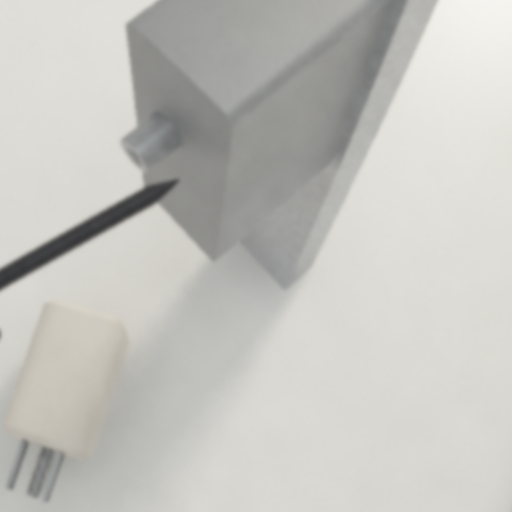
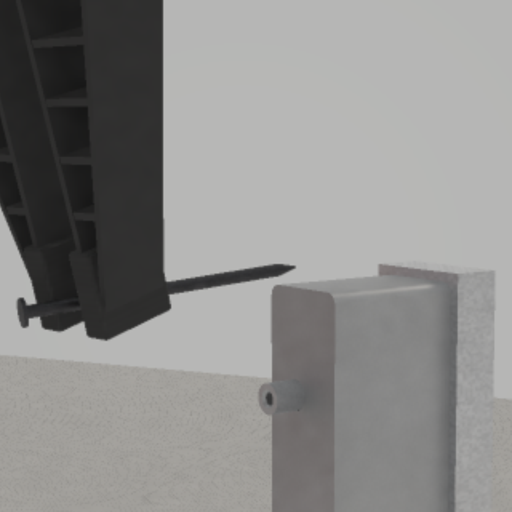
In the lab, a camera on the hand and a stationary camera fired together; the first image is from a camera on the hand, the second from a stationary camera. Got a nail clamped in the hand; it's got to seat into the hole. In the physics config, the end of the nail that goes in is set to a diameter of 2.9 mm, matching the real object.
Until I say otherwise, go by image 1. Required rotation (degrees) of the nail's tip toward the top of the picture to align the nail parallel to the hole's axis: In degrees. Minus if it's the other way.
10.1
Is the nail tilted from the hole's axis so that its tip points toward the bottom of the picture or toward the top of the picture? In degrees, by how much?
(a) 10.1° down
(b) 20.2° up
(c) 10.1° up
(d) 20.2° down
a
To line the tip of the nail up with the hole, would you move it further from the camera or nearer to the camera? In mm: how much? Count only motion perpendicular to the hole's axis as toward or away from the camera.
39.5 mm further
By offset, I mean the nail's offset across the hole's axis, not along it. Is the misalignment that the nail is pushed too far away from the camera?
No
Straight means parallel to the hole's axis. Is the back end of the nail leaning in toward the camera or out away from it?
away
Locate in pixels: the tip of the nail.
[179, 179]
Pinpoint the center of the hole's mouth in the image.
[133, 156]
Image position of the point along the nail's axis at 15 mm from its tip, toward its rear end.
[86, 231]
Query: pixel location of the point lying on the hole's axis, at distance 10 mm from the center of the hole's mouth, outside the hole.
[92, 189]
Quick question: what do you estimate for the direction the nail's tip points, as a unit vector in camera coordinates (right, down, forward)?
[0.87, -0.48, -0.12]
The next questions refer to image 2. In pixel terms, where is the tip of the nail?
[295, 266]
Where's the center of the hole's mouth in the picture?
[267, 399]
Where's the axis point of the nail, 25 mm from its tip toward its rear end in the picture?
[194, 283]
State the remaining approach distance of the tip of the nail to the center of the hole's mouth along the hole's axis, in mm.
6.2 mm
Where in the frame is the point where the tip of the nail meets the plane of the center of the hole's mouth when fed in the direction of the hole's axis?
[317, 265]
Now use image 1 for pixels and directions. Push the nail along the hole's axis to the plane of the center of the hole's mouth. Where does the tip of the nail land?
[211, 153]
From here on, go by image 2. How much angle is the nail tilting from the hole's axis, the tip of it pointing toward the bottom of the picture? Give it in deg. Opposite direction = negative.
-3.8
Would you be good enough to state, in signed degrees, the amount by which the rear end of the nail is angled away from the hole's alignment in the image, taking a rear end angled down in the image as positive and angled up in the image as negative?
+3.8°
